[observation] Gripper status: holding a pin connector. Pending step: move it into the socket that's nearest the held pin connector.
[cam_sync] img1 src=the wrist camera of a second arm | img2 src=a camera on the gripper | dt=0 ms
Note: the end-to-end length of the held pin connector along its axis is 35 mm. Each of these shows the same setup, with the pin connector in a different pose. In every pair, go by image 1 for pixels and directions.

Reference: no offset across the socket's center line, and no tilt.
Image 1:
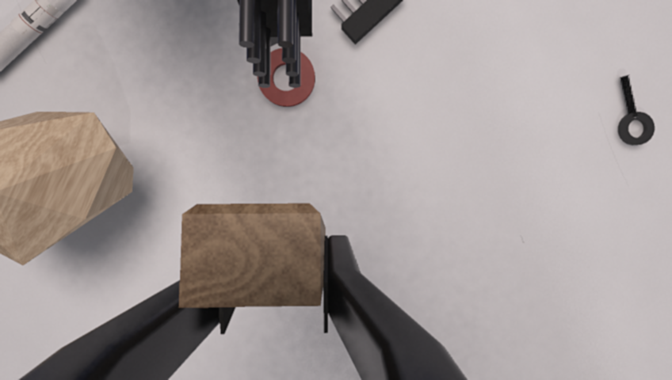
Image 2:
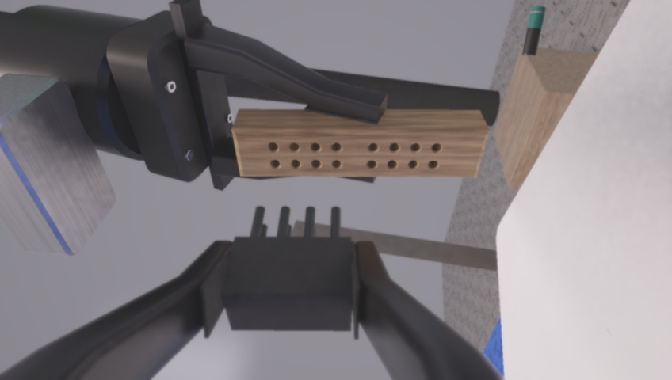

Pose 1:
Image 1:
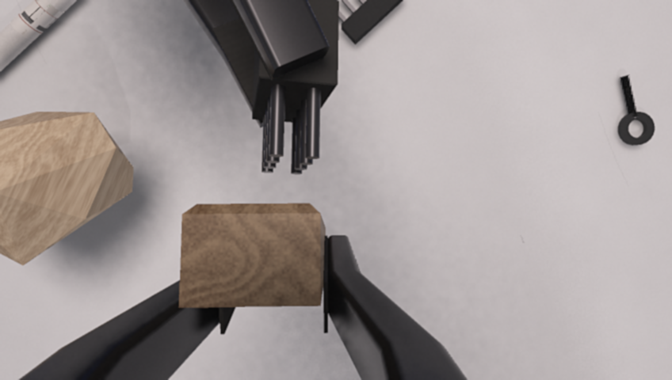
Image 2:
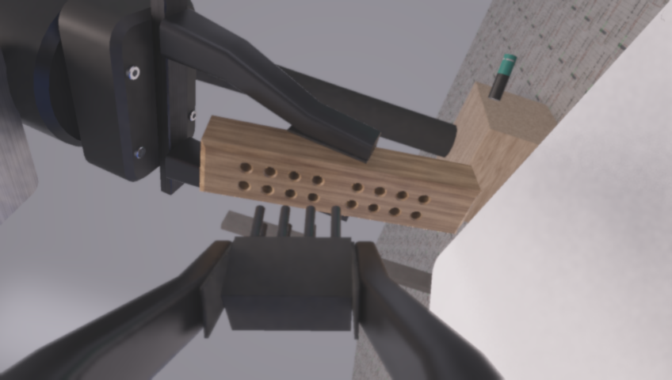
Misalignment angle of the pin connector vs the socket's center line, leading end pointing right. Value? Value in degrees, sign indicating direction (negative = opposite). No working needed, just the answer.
-1
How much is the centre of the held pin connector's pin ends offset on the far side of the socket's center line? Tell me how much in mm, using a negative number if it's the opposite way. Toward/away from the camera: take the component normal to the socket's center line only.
7.4
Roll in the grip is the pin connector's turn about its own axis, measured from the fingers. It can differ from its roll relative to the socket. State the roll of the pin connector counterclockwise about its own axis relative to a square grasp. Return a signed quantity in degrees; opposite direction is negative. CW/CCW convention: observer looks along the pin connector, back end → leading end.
0
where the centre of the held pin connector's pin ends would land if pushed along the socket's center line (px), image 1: (287, 214)
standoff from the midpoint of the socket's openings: 12.0 mm

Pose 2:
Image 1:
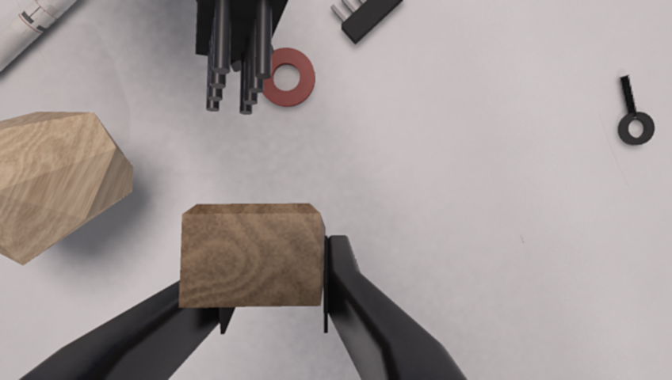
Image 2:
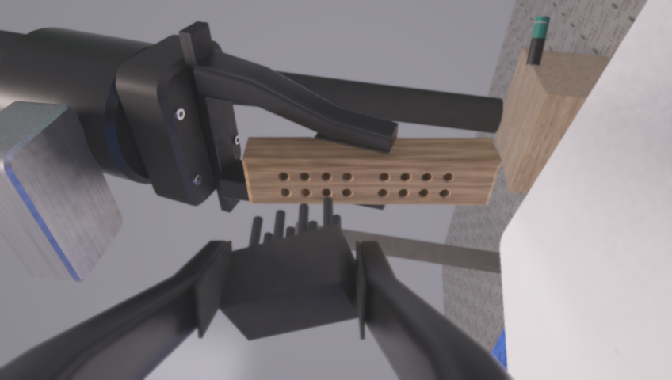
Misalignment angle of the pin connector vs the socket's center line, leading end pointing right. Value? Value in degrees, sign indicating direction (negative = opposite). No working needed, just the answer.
0
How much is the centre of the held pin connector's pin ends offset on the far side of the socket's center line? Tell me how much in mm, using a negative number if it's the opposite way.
-3.3
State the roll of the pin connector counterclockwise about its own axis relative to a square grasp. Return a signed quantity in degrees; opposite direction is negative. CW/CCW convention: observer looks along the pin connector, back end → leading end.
19
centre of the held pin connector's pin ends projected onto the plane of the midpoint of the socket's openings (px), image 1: (233, 211)
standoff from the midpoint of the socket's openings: 25.9 mm
